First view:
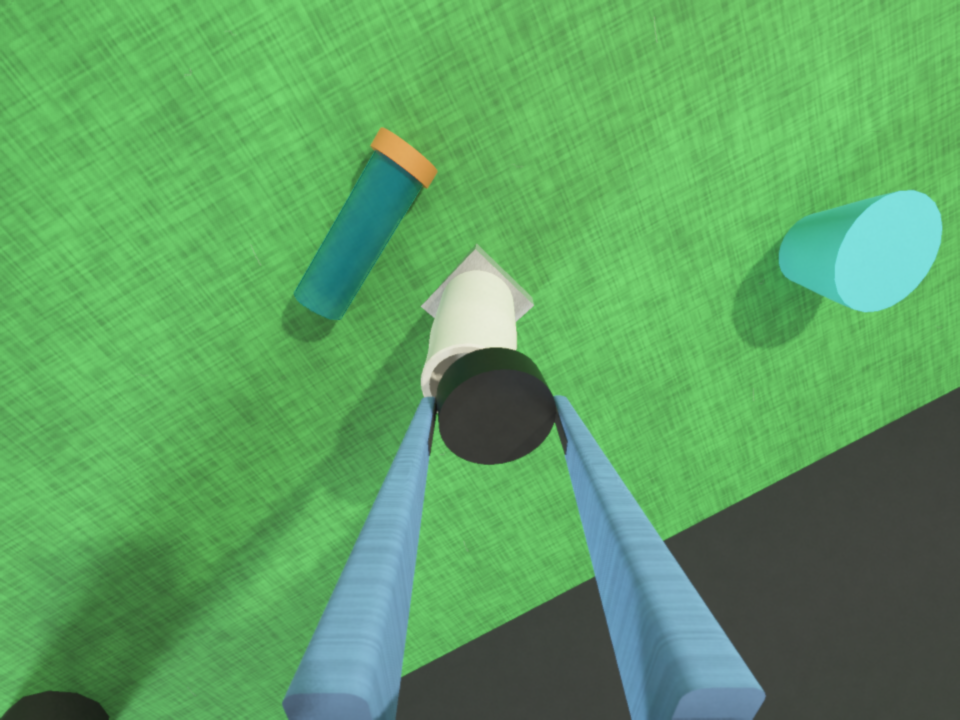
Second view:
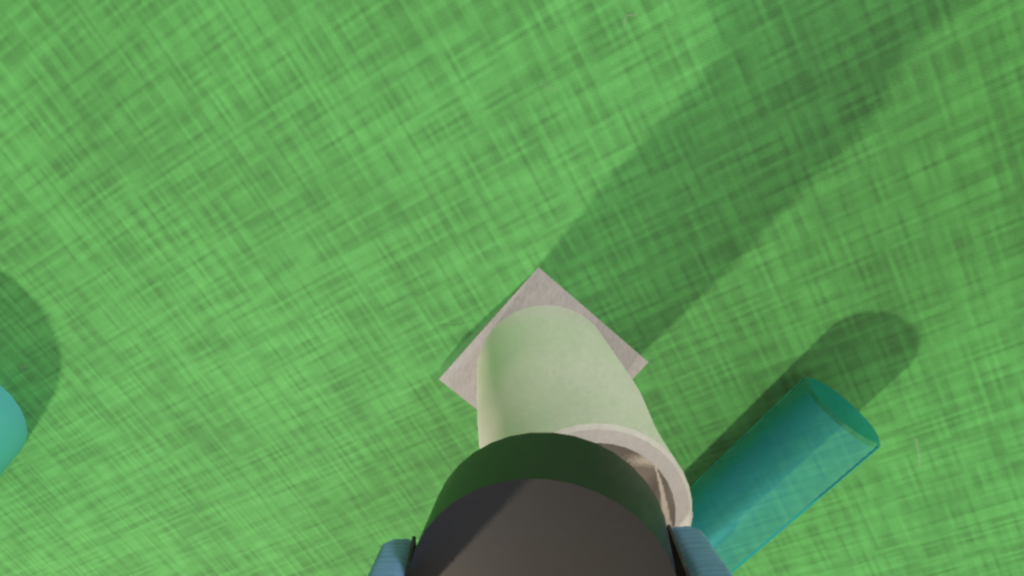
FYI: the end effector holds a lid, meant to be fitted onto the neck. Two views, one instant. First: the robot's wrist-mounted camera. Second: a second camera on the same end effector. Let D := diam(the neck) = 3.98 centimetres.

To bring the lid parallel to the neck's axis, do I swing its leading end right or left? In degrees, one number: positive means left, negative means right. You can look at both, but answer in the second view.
10
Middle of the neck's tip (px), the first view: [468, 386]
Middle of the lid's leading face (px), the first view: [490, 394]
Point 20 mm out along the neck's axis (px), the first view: [465, 417]
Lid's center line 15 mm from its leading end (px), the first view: [497, 417]
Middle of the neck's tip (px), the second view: [592, 521]
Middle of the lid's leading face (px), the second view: [547, 541]
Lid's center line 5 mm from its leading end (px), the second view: [545, 558]
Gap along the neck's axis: 5.3 mm
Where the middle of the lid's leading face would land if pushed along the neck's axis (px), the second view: [544, 525]
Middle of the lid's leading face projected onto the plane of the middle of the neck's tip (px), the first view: [490, 387]
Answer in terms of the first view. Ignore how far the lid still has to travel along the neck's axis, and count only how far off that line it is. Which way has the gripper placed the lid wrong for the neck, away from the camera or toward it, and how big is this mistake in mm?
Toward the camera, 0.6 mm.
